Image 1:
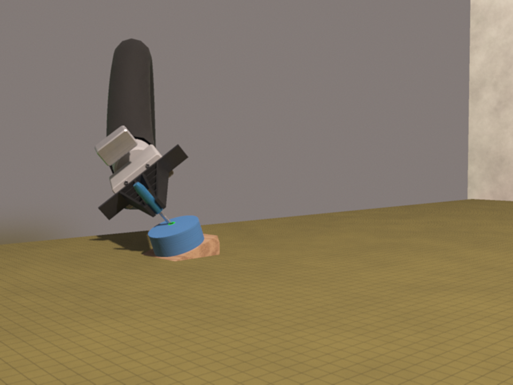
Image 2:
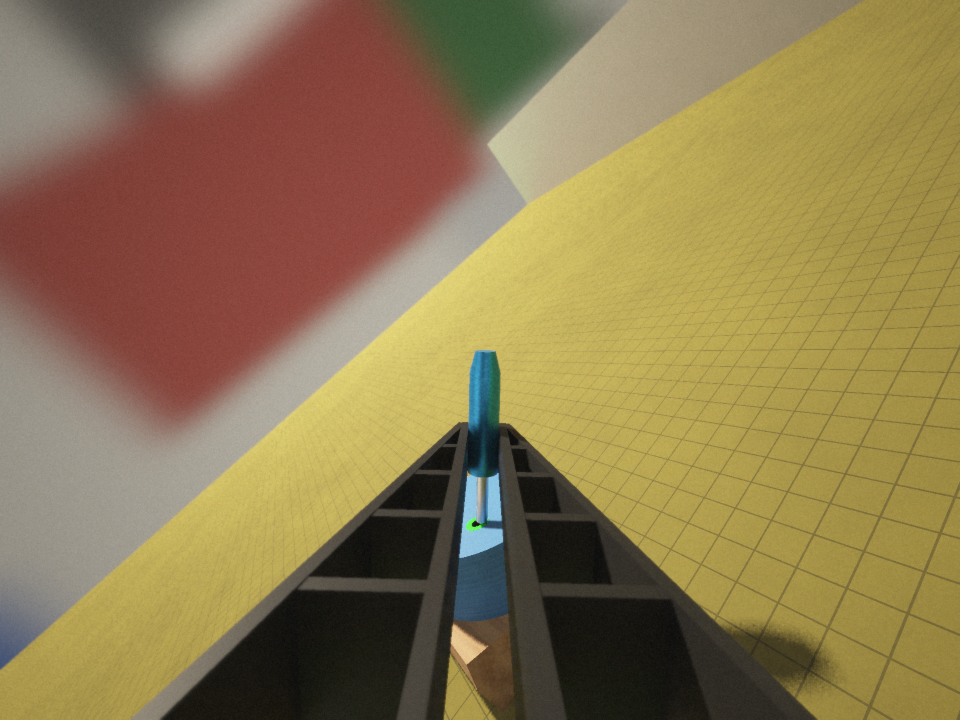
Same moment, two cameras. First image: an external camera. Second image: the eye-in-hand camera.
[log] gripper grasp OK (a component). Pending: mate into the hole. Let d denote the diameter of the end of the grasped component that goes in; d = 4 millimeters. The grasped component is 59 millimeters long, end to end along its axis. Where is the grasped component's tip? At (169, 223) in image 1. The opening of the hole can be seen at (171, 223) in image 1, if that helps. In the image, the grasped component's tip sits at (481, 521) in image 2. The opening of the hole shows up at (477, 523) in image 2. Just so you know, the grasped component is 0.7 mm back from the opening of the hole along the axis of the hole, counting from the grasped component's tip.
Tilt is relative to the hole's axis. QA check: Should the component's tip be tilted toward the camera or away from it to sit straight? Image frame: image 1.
The tip should be tilted 3.3° toward the camera.
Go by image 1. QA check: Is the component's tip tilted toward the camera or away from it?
The tip is tilted 3.3° away from the camera.
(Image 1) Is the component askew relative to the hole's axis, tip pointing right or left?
right
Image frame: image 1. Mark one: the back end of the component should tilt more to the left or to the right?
right
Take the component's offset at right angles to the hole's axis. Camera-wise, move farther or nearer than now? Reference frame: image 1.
Nearer
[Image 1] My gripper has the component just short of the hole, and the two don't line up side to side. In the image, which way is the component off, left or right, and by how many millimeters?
Left, 2.0 mm
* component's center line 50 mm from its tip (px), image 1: (140, 189)
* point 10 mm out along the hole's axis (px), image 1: (168, 215)
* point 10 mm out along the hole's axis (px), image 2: (467, 497)
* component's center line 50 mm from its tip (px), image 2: (484, 377)
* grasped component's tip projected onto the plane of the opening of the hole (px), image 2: (482, 523)
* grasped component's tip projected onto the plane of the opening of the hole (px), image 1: (169, 223)
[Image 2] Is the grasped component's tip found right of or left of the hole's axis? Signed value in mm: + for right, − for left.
1.6
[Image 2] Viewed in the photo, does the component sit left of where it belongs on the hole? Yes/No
No
